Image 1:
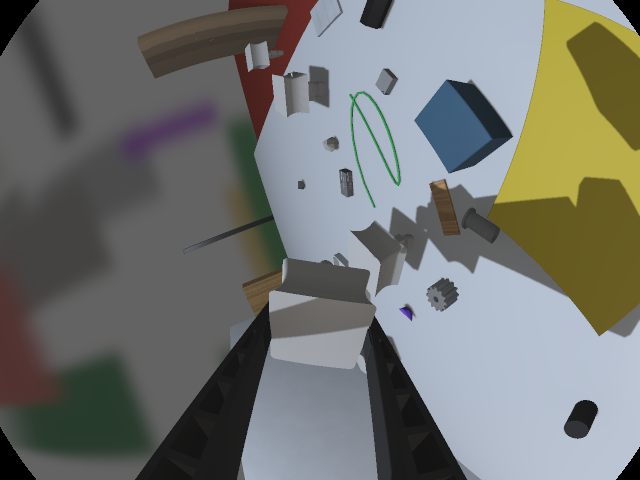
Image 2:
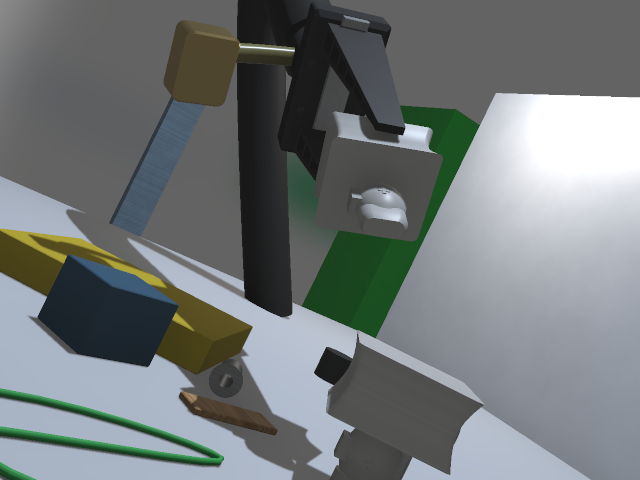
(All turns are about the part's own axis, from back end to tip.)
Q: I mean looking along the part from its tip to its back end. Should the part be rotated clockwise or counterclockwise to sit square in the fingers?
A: clockwise

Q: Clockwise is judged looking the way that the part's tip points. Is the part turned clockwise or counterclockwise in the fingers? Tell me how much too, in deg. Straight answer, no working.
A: clockwise, 4°

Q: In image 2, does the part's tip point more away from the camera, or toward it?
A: toward

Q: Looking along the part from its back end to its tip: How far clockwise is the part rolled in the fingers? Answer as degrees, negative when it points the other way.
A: 4
